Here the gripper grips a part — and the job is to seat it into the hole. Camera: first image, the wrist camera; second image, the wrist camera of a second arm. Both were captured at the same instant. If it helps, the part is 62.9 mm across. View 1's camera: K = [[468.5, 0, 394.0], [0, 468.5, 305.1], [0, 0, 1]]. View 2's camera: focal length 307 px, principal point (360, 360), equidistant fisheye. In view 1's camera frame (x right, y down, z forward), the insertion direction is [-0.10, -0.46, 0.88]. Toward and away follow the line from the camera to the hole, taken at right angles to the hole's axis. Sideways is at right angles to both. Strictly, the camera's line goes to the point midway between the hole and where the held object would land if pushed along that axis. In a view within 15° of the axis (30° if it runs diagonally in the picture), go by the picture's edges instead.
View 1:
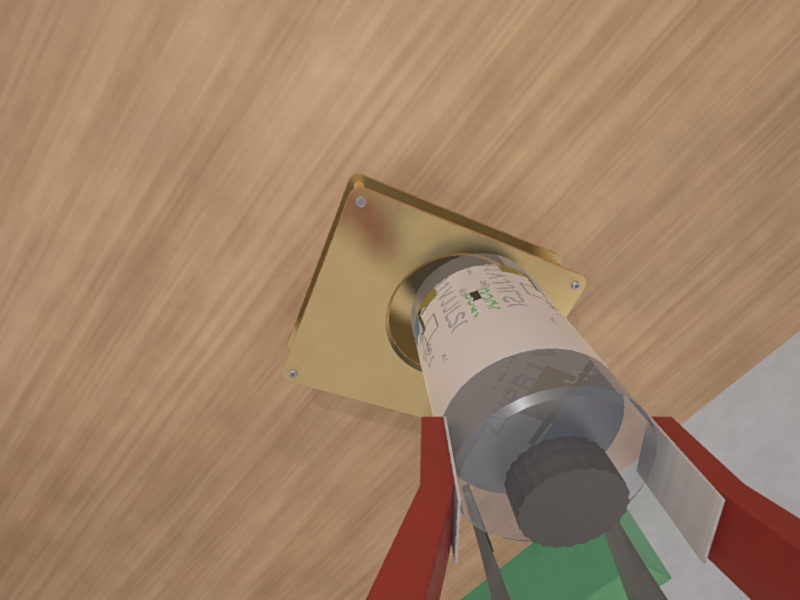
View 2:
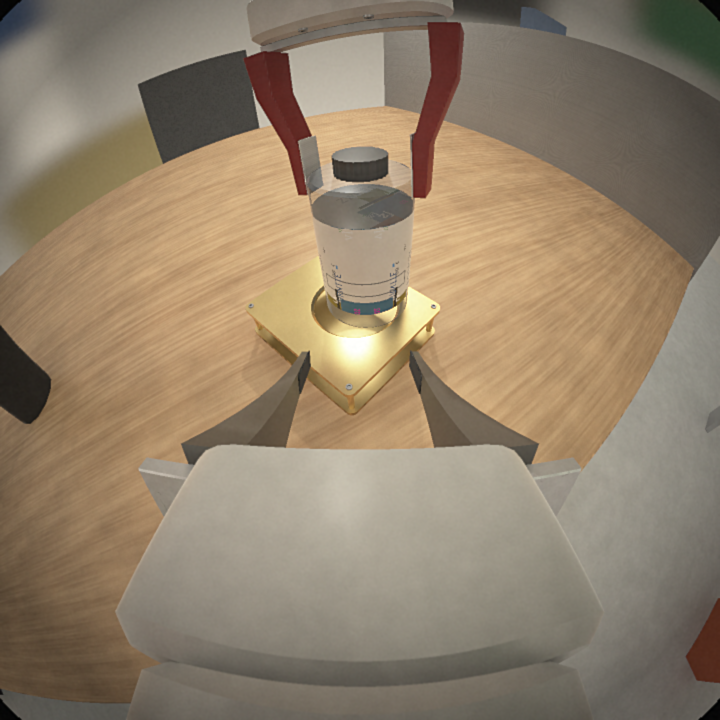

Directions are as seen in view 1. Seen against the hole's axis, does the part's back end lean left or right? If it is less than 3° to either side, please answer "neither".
neither

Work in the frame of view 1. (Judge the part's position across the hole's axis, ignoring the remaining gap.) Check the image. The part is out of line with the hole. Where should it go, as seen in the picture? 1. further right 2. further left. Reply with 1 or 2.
2

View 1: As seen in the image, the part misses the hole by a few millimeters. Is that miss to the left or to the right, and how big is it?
To the right, 10 mm
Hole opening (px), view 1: (455, 318)
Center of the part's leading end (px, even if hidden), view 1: (473, 311)
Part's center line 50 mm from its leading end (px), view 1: (503, 370)
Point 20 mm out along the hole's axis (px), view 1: (464, 339)
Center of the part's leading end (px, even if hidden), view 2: (367, 299)
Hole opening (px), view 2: (355, 303)
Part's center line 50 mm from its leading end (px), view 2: (364, 246)
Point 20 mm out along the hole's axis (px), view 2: (353, 284)
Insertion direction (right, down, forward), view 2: [0.04, 0.56, 0.83]
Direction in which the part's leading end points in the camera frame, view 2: [0.05, 0.56, 0.82]
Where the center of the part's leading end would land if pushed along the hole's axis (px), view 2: (367, 301)
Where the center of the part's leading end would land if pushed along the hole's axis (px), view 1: (472, 309)
